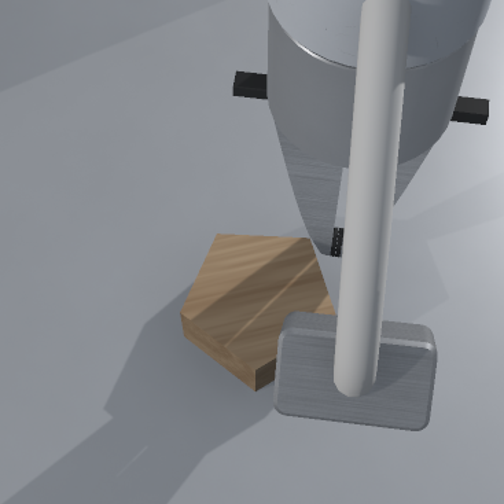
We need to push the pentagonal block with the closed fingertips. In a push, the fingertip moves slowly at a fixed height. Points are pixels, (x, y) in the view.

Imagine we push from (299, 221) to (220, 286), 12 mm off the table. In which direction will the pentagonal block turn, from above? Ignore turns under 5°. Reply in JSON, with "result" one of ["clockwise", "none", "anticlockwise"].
{"result": "anticlockwise"}
